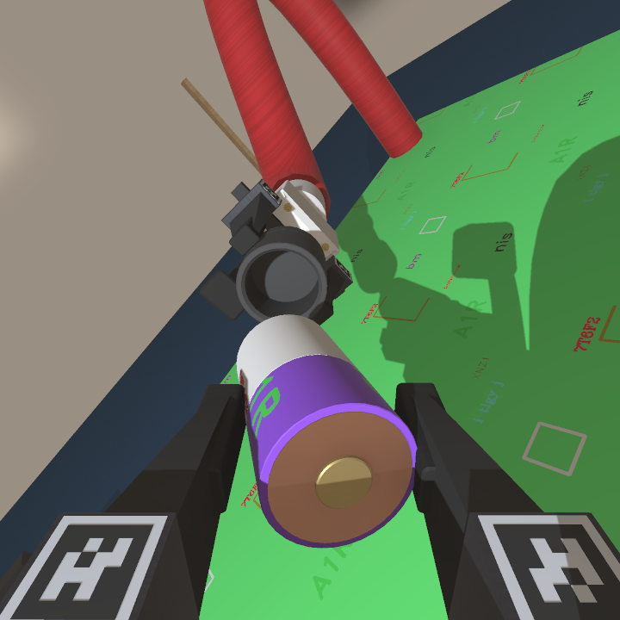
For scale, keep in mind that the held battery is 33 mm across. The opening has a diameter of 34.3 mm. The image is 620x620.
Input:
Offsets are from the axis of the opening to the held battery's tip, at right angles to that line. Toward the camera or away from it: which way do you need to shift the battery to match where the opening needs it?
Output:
Toward

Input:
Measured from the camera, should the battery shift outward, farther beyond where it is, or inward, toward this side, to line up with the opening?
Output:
Inward

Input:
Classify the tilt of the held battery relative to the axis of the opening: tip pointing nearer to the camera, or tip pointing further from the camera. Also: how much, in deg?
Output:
Further, 11 deg

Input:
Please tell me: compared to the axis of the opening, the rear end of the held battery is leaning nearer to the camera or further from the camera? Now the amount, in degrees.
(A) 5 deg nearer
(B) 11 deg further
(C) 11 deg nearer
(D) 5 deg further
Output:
C

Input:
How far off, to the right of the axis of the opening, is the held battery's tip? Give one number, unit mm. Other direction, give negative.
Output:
+6.6

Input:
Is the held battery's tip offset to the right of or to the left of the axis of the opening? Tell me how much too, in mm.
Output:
Right, 6.6 mm
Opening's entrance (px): (281, 287)
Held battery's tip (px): (286, 361)
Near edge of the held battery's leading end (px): (292, 314)
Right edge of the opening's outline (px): (318, 293)
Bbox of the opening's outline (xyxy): [244, 251, 318, 320]
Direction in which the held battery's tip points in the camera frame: [-0.24, -0.26, 0.94]
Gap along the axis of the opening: 57.6 mm
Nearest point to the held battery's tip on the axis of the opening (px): (268, 351)
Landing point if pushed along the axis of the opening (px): (294, 295)
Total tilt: 17 deg
